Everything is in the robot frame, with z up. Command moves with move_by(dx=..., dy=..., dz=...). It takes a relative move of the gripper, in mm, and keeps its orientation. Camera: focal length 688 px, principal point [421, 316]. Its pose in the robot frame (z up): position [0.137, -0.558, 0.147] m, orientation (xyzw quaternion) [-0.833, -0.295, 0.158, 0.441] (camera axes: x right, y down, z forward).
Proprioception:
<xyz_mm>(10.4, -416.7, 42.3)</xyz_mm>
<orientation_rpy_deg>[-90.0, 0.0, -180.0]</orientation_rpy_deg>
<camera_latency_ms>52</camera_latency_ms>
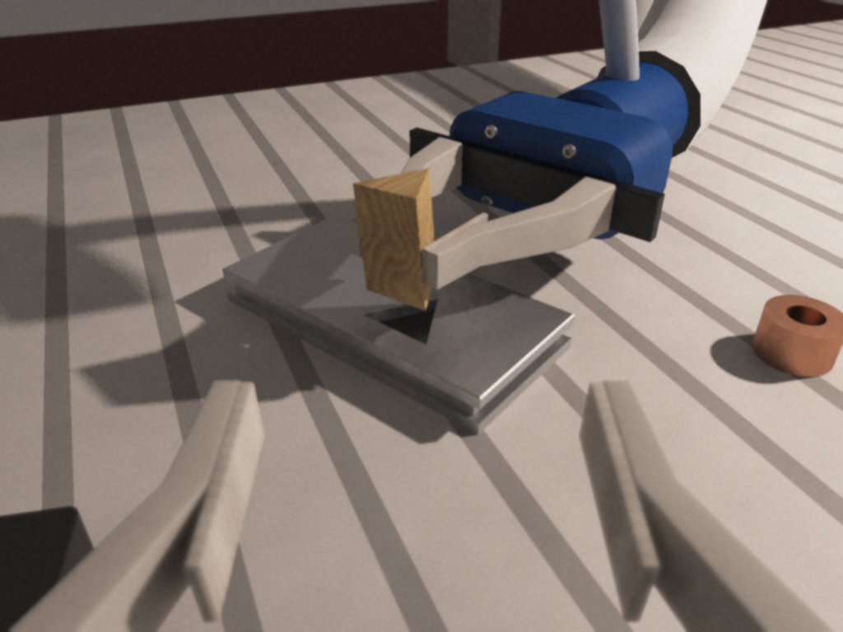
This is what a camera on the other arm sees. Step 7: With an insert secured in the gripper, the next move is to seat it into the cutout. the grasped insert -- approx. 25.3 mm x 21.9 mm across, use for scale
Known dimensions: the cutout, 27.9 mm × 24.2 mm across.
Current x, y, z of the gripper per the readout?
(10.4, -416.7, 42.3)
